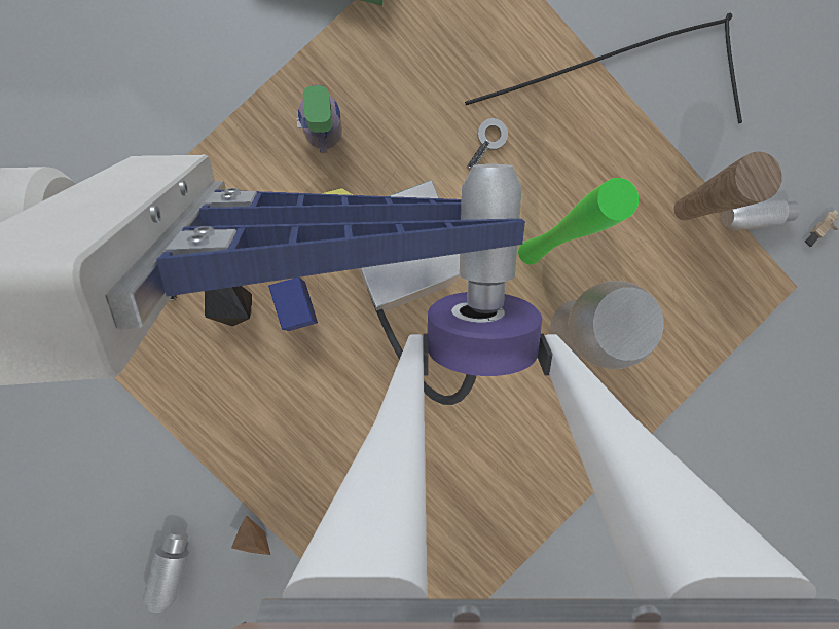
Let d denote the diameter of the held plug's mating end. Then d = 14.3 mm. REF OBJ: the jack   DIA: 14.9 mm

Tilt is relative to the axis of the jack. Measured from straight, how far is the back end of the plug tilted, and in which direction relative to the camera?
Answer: 2°, away from the camera
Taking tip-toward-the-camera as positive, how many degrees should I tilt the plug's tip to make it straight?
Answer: -2 degrees
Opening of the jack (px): (478, 311)
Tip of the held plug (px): (485, 308)
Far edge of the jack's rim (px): (478, 304)
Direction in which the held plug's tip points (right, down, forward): [0.01, 0.90, 0.43]
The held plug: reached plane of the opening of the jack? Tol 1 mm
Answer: Yes
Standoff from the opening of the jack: 0.9 mm
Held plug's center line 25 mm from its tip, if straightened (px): (489, 246)
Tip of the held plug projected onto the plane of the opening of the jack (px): (484, 310)
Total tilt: 3°
